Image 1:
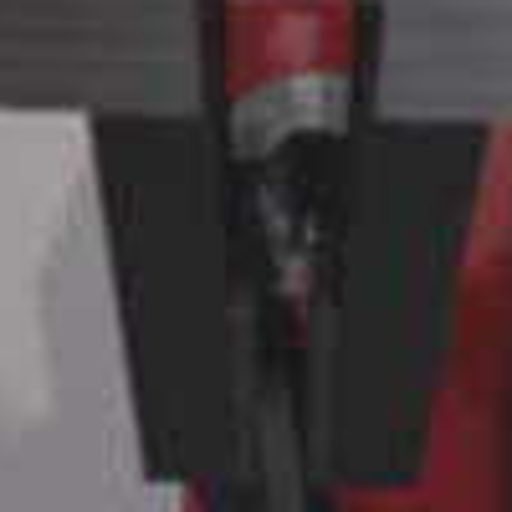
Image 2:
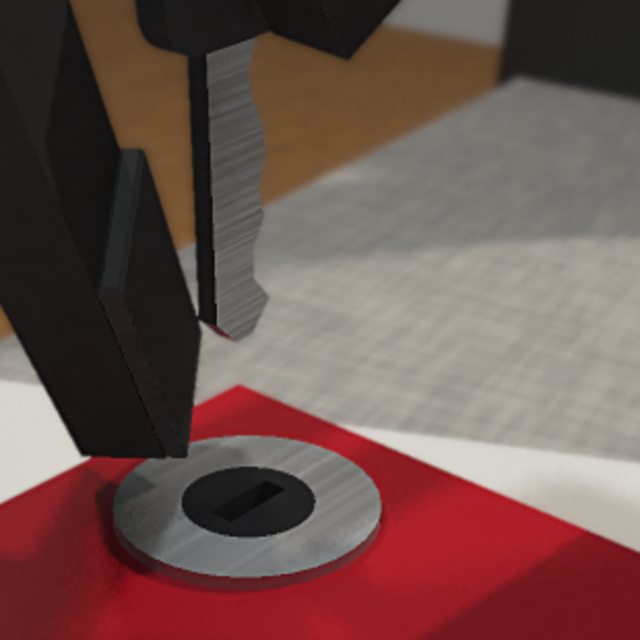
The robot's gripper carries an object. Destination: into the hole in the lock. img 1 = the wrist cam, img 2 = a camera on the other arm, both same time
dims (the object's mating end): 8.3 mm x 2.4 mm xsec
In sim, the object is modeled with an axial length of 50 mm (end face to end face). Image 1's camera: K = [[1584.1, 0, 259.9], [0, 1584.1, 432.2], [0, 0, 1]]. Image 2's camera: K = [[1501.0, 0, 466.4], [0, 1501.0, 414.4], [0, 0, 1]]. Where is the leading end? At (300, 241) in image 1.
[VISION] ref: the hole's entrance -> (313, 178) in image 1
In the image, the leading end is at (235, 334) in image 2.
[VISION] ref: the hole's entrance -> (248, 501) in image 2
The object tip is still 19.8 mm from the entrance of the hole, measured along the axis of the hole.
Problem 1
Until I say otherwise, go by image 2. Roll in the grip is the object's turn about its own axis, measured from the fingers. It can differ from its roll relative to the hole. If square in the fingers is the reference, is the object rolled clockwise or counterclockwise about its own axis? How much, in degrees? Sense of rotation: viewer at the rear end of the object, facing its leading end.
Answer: counterclockwise, 7°

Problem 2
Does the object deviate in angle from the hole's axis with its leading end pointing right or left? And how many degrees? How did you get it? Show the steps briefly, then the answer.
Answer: Leading end at (235, 334)
30 mm back along its center line: (226, 41)
If it were straight, that would be at (235, 38)
The difference has a component of 8.9 px left
At about 11.11 px/mm, that's 8.9 / 11.11 = 0.8 mm
Its rear end leans asin(0.8 / 30) = 2° that way, so its leading end points right
So: right, 2°

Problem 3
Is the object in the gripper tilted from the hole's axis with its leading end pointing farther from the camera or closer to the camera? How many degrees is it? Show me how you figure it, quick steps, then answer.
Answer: If it were straight, the object would be seen about 64° from end-on
It's seen about 63° from end-on
Its rear end leans 64 - 63 = 1° closer to the camera, so its leading end points farther from the camera
So: farther, 1°
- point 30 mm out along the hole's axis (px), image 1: (305, 267)
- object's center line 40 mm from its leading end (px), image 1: (285, 407)
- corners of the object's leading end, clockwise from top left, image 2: (218, 335), (234, 326), (252, 333), (237, 342)
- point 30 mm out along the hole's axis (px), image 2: (249, 240)
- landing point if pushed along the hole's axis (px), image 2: (235, 501)
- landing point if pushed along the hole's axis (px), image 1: (307, 184)

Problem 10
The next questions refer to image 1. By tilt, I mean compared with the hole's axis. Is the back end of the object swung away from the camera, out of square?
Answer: Yes

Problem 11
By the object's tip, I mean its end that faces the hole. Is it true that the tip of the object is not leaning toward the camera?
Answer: No
